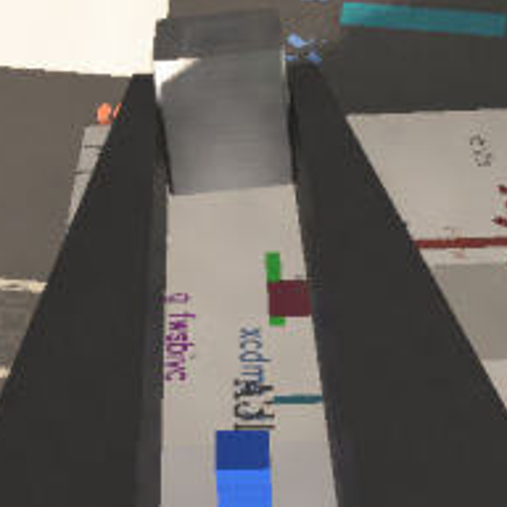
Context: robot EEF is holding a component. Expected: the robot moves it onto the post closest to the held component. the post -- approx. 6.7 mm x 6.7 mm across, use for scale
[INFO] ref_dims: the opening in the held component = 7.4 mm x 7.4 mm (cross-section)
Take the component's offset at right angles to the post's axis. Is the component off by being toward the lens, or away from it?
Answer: Away from the lens, 2.9 mm.
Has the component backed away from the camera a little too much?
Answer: Yes
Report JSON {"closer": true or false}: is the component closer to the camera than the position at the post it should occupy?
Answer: {"closer": false}
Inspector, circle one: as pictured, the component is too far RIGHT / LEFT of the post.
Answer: Right
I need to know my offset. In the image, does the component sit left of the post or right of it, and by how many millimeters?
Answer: Right of it, 0.6 mm
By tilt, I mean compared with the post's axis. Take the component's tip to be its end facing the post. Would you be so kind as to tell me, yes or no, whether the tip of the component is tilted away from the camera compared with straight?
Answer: No
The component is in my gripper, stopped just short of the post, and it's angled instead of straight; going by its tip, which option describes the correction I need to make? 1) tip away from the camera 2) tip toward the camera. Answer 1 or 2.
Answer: 1
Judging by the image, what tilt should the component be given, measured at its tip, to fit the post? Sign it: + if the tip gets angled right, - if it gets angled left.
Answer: -3°
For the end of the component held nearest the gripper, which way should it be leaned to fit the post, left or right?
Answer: right
